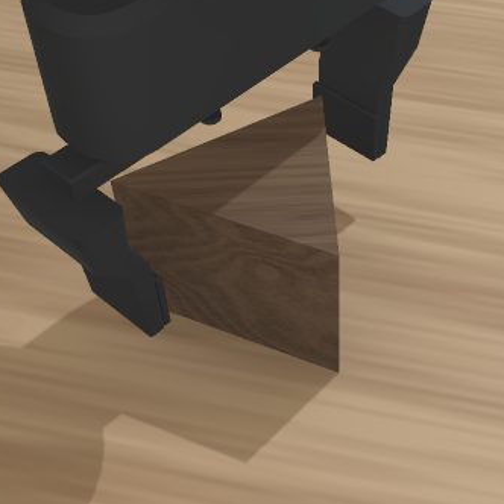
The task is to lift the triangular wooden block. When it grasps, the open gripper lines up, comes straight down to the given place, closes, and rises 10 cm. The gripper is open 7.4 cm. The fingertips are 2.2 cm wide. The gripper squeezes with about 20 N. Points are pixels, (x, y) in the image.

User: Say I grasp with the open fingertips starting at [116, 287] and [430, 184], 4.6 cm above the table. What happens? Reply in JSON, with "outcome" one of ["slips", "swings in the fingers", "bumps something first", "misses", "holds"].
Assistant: {"outcome": "misses"}
